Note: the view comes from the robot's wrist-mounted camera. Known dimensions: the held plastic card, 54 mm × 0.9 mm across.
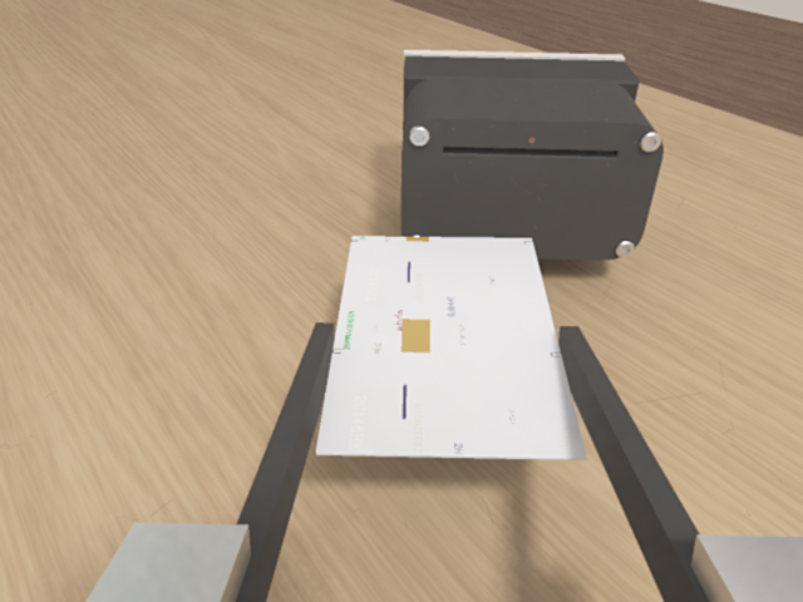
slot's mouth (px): [530, 152]
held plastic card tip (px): [441, 238]
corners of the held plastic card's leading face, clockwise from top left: [356, 236], [526, 238], [526, 240], [357, 238]
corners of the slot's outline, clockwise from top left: [444, 147], [616, 151], [615, 157], [444, 153]
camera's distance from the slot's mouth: 22.5 cm
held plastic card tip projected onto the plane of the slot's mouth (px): [440, 199]
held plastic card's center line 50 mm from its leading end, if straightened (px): [446, 342]
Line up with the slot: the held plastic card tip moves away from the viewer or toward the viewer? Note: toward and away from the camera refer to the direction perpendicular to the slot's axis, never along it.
toward
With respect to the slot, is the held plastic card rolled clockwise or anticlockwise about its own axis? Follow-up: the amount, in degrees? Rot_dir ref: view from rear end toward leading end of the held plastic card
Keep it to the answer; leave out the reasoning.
anticlockwise, 1°
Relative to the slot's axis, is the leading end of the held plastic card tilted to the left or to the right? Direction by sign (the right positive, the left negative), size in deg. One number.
0
